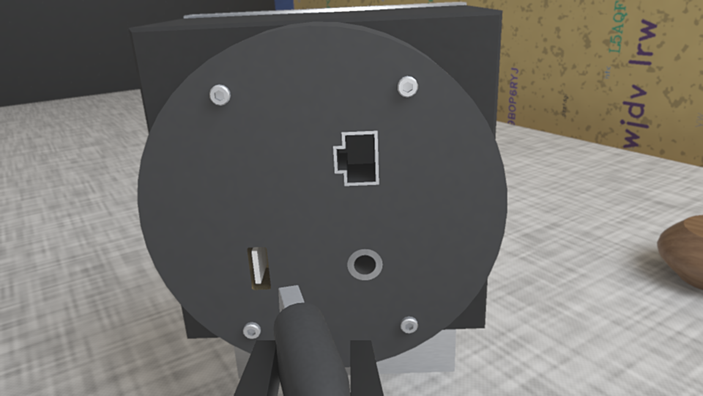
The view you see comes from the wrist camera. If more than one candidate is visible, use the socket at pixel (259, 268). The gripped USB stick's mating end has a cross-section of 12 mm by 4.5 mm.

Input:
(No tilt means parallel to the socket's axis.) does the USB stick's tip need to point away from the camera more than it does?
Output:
no

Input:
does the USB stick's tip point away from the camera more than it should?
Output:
yes

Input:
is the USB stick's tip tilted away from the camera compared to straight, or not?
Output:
yes

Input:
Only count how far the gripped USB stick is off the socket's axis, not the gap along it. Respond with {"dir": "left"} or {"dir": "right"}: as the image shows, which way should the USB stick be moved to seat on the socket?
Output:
{"dir": "left"}

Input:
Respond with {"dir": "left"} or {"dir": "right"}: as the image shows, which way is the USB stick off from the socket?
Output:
{"dir": "right"}

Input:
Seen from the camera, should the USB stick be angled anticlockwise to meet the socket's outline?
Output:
Yes

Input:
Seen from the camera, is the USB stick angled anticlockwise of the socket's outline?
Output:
No

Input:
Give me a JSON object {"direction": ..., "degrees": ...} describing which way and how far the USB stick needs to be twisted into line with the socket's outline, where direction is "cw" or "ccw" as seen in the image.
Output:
{"direction": "ccw", "degrees": 3}

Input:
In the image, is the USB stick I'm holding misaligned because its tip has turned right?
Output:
No

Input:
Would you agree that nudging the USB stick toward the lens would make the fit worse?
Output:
Yes

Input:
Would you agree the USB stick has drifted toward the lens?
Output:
Yes
